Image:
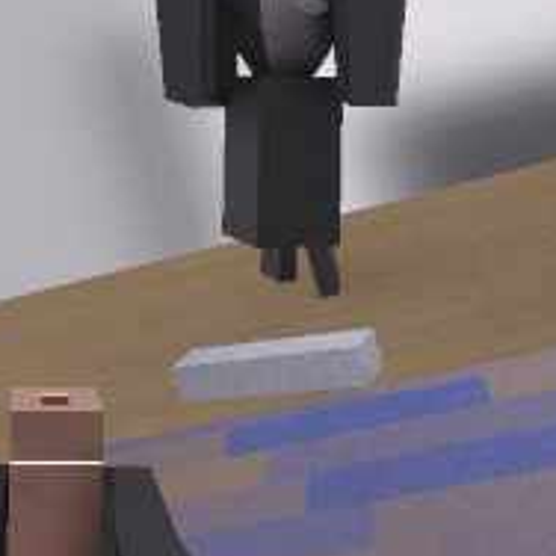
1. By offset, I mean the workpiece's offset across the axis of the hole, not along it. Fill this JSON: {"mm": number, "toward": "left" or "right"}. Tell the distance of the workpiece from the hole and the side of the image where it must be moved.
{"mm": 28, "toward": "left"}
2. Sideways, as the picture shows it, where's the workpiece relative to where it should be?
Too far right
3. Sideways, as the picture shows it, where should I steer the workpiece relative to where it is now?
Further left
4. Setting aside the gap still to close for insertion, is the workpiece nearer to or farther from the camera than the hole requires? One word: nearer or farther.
farther
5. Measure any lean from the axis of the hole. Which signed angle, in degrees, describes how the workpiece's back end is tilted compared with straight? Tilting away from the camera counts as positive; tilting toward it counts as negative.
-5°
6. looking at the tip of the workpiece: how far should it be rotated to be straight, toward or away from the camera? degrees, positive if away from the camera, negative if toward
-5°
